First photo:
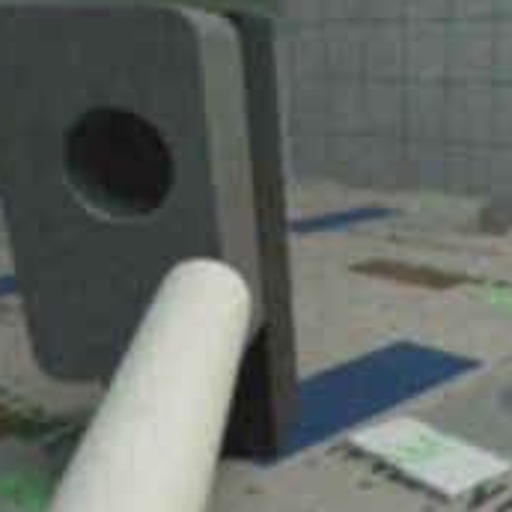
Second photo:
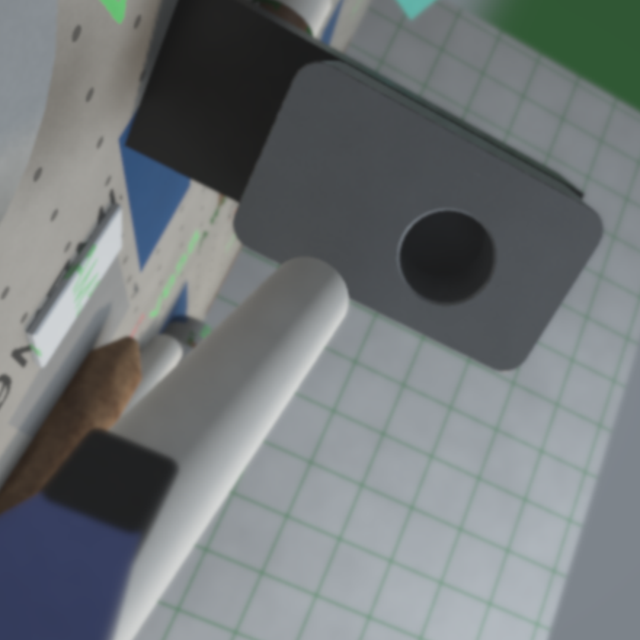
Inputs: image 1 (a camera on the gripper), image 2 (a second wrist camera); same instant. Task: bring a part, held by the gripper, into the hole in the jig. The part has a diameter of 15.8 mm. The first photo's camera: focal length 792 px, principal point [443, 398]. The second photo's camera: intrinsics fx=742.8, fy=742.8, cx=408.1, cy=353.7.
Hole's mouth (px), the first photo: [117, 165]
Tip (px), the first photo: [205, 301]
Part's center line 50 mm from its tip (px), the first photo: [149, 458]
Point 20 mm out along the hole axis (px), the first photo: [70, 181]
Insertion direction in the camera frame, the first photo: [-0.01, -0.39, 0.92]
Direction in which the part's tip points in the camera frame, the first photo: [-0.12, -0.50, 0.86]
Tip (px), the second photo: [308, 296]
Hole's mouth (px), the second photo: [446, 258]
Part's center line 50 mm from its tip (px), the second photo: [203, 422]
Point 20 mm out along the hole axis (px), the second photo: [451, 286]
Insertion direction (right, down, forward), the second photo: [0.00, -0.37, 0.93]
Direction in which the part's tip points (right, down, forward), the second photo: [0.16, -0.41, 0.90]
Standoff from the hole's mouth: 11.6 mm
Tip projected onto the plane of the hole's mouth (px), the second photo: [315, 279]
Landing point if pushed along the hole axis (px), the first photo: [221, 284]
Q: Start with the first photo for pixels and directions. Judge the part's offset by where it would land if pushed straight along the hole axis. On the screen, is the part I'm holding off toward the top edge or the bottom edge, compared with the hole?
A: bottom
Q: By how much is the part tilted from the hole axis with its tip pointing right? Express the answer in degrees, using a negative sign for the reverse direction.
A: -6.3
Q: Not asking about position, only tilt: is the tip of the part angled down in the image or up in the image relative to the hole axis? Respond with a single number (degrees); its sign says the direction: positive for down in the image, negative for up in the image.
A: -6.9
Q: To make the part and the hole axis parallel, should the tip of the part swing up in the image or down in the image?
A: Down
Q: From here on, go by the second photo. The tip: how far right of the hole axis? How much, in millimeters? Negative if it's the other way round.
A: -26.3
